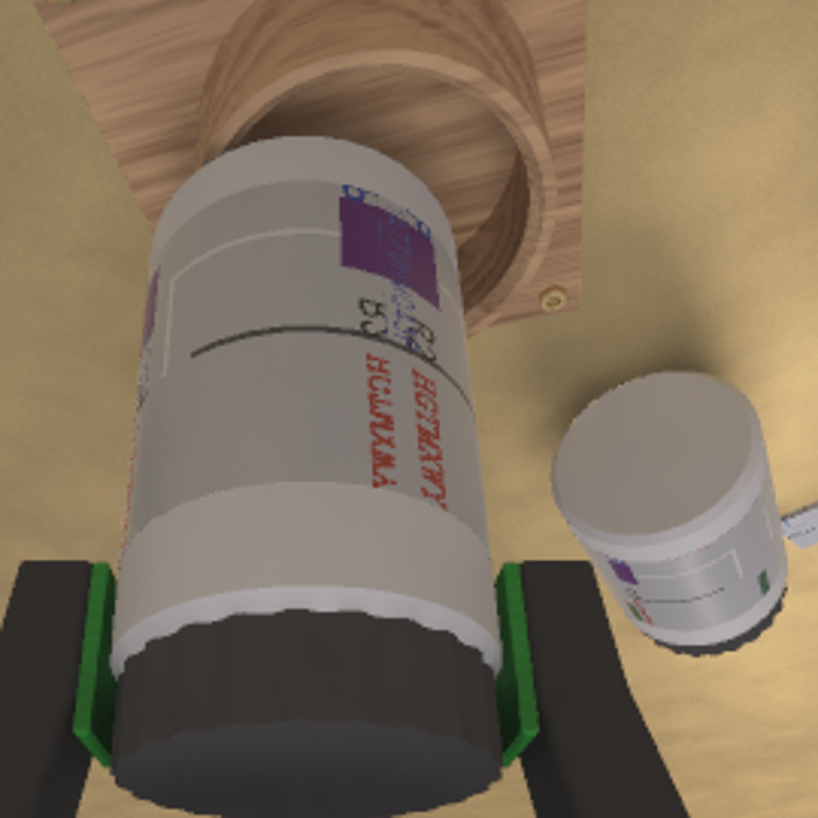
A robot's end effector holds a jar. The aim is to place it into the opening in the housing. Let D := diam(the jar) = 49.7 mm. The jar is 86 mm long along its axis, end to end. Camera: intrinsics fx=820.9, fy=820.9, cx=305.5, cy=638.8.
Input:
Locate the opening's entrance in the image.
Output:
(370,240)

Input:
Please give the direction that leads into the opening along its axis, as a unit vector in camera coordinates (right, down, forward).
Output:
[0.00, -0.91, 0.41]

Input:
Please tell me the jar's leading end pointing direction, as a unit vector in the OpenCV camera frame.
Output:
[-0.01, -0.91, 0.41]

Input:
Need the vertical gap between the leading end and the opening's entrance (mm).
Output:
4

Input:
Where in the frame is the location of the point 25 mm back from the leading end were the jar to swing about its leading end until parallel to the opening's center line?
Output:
(303,392)

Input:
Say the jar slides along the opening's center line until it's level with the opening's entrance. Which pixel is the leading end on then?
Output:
(303,257)

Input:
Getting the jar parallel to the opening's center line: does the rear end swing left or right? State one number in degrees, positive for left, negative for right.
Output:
0.4

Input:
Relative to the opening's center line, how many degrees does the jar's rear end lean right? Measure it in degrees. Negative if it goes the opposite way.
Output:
0.4

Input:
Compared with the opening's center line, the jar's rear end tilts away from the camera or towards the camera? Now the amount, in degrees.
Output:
0.0 degrees

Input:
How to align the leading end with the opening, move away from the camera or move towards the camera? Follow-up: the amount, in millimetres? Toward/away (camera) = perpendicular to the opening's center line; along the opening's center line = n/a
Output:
3 mm towards

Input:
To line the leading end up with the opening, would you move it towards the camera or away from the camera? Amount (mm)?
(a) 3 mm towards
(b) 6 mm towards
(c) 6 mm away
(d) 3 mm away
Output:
a
